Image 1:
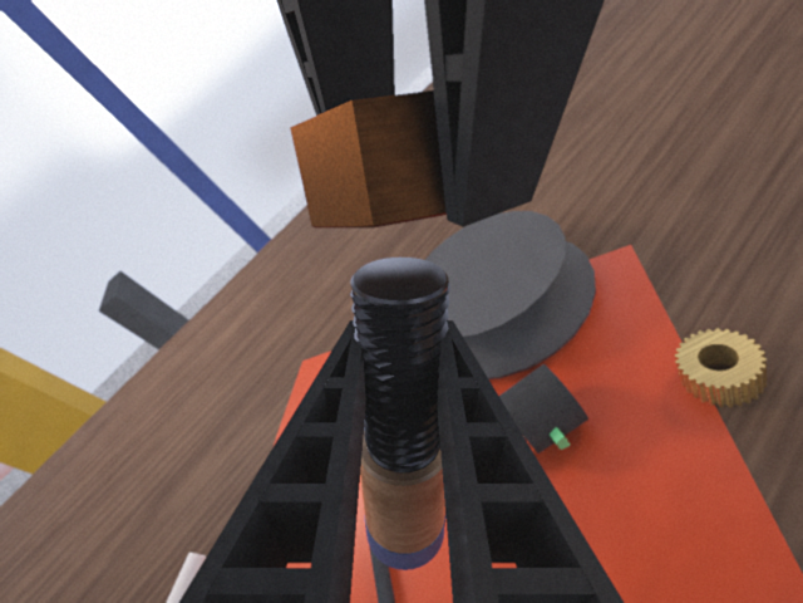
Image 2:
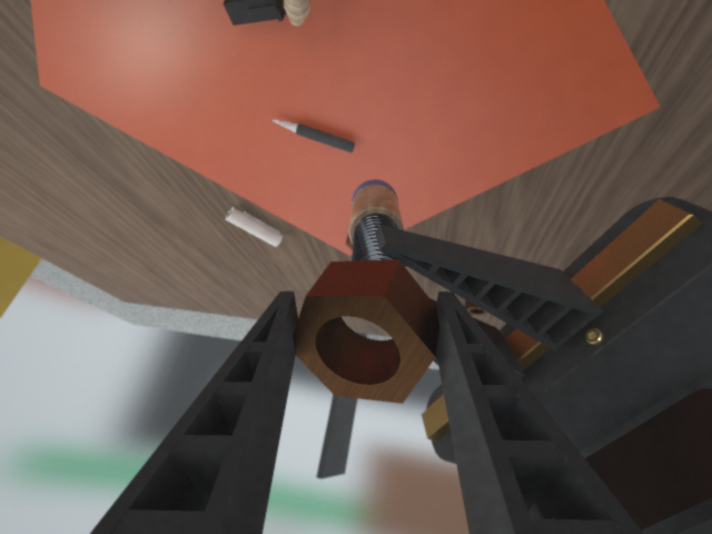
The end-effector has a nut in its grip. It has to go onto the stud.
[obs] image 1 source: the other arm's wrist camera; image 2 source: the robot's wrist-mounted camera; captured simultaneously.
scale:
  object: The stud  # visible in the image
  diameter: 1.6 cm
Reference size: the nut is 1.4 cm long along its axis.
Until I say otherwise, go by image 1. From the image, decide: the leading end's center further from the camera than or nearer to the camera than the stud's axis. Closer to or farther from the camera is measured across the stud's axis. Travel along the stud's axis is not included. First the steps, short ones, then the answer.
Image 1: leading end at (410, 211), stud at (399, 276)
Image 2: leading end at (373, 310), stud at (379, 297)
Let g be the gap along the axis, d the offset away from image 1's camera, and s the offset to the right in image 1
s ≈ 1.8 mm
In image 1 it looks 9.8 mm out along the axis: 0.89 g + 0.46 d - 0.01 s = 9.8
In image 2 it looks -1.5 mm across the axis (right is positive): -0.8 d + 0.6 s = -1.5
Solving: g = 9.4 mm, d = 3.2 mm
Final answer: Further
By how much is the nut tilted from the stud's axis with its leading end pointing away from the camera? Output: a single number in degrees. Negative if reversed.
-13
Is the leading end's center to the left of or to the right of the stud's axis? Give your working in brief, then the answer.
Leading end at (410, 211), stud at (399, 276)
Gap along the axis ≈ 9.4 mm
Pushed straight on, it lands at (410, 267)
Its miss has a component of 11.1 px to the right
Scale that way ≈ 6.25 px/mm
Offset = 11.1 / 6.25 = 1.8 mm
Final answer: Right
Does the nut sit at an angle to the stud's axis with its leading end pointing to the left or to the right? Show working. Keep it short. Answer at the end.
Leading end at (410, 211)
10 mm back along its center line: (400, 140)
If it were straight, that would be at (409, 140)
The difference has a component of 9.5 px to the left
At about 7.13 px/mm, that's 9.5 / 7.13 = 1.3 mm
Its tail end leans asin(1.3 / 10) = 7° that way, so its leading end points to the right
Final answer: Right
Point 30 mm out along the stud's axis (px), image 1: (394, 47)
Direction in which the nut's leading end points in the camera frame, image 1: [0.15, 0.94, 0.31]
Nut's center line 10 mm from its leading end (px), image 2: (361, 340)
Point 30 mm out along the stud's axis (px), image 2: (385, 397)
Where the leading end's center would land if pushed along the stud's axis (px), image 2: (373, 287)
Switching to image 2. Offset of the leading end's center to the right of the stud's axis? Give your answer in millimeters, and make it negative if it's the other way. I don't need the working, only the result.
-1.5
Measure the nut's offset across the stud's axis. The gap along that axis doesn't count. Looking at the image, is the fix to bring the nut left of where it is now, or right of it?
The fix is to bring it right.
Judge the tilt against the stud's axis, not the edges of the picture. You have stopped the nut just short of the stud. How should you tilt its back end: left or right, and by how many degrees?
Right, 15°
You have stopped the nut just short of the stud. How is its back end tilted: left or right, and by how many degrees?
Left, 15°
